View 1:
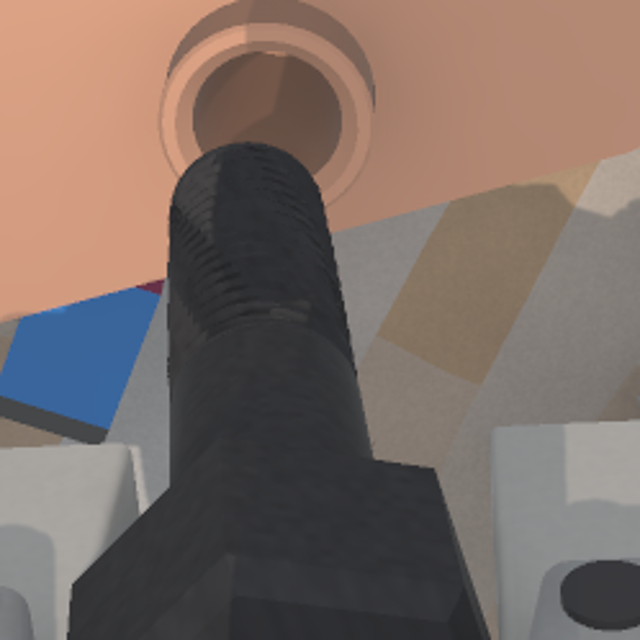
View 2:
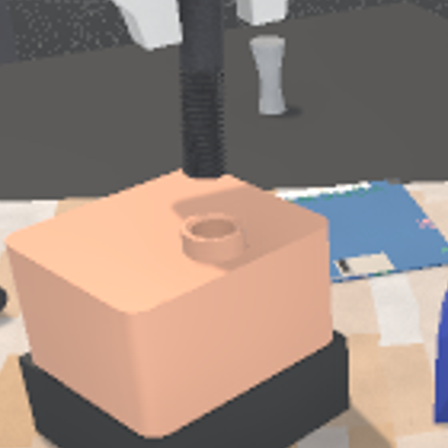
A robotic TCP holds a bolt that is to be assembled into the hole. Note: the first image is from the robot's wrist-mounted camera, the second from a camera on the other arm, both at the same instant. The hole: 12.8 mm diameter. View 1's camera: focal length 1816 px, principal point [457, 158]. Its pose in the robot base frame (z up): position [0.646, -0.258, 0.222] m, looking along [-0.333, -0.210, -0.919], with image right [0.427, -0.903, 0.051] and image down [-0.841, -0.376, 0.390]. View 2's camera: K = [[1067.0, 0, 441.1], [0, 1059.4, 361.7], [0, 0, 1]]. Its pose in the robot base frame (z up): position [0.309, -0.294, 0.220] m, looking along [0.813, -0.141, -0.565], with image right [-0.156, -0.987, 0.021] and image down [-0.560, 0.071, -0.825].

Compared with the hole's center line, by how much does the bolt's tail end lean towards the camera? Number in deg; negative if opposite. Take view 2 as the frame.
-3
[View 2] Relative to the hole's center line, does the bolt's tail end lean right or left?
Right
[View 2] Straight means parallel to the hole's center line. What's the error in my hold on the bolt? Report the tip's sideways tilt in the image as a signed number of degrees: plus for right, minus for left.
-5°
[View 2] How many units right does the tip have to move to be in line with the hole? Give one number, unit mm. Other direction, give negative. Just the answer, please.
0.7
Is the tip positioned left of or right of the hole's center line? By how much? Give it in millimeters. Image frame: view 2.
Left, 0.7 mm
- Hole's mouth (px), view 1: [266, 127]
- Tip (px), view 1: [246, 210]
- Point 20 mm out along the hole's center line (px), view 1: [254, 227]
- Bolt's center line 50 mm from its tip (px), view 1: [285, 599]
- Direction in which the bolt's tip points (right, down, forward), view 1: [-0.15, -0.37, 0.92]
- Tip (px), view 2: [204, 172]
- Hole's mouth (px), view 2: [212, 225]
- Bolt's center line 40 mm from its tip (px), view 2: [200, 27]
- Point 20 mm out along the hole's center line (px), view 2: [205, 160]
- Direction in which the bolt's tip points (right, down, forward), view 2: [-0.09, 0.86, 0.50]
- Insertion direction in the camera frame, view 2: [-0.02, 0.83, 0.56]
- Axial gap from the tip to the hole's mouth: 16.5 mm
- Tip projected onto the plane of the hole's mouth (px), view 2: [210, 225]
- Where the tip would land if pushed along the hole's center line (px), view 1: [257, 129]
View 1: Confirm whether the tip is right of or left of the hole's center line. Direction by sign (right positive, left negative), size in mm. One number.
-0.8
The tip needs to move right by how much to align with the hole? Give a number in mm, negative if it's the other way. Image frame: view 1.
0.8
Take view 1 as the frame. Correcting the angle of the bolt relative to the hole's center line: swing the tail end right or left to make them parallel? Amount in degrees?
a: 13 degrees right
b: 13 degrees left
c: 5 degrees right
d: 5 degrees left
d
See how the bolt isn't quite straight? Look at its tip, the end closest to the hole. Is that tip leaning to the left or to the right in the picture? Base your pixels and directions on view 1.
Left
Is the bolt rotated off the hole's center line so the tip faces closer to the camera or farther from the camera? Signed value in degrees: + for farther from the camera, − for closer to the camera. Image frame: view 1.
2
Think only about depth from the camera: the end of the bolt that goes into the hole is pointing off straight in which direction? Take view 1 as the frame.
Away from the camera
